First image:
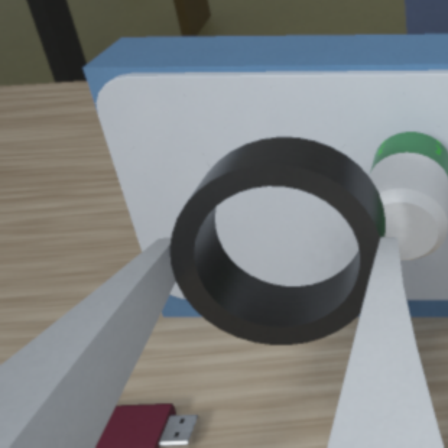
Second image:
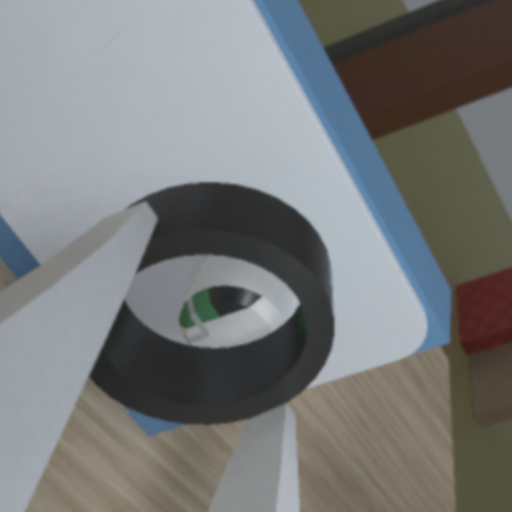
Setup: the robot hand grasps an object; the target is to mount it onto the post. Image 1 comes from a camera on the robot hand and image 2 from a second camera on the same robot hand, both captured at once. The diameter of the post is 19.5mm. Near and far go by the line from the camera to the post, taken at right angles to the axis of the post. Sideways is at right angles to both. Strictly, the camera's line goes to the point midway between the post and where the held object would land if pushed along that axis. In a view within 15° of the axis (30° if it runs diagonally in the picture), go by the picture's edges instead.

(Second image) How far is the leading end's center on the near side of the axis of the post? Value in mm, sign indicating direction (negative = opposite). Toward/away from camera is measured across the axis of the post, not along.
21.8
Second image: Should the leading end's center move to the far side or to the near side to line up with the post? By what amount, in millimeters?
21.8 mm to the far side
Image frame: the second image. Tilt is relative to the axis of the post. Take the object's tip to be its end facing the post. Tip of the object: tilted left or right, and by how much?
Left by 10°
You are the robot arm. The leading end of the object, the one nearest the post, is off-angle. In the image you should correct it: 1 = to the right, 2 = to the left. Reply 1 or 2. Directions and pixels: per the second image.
1
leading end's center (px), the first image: [290, 223]
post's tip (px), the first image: [402, 231]
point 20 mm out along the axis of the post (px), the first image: [391, 300]
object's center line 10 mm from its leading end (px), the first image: [280, 252]
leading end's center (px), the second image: [214, 279]
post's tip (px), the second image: [229, 335]
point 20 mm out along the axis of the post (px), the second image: [197, 421]
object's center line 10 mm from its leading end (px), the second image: [208, 323]
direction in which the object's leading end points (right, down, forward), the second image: [-0.14, -0.48, 0.87]
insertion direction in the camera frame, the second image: [0.03, -0.46, 0.89]
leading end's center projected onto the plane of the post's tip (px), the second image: [234, 233]
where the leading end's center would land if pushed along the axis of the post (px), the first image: [306, 185]
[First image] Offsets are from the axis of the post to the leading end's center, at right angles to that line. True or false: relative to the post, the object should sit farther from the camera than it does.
True
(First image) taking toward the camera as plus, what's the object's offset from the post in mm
+5.8 mm
